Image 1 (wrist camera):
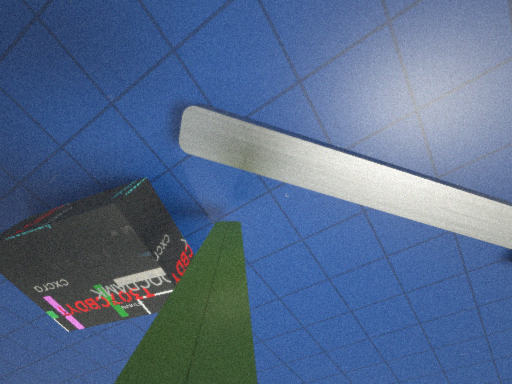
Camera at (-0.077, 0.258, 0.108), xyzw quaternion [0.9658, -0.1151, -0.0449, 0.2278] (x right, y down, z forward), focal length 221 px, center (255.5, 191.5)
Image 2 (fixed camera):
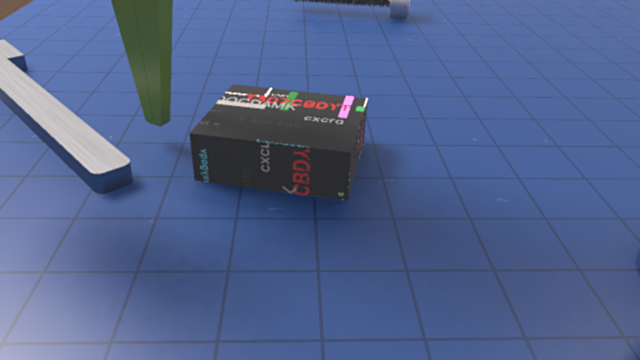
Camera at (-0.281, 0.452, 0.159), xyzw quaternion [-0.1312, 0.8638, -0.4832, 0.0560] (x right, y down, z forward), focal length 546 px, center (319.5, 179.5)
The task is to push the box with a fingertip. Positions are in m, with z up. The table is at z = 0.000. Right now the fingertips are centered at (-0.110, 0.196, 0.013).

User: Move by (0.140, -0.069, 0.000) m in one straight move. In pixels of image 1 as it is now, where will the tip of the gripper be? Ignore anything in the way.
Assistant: (498, 279)

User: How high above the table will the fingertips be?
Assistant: 0.013 m

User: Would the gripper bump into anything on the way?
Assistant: No.

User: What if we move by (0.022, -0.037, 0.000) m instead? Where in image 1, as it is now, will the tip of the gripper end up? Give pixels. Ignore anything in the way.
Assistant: (283, 269)
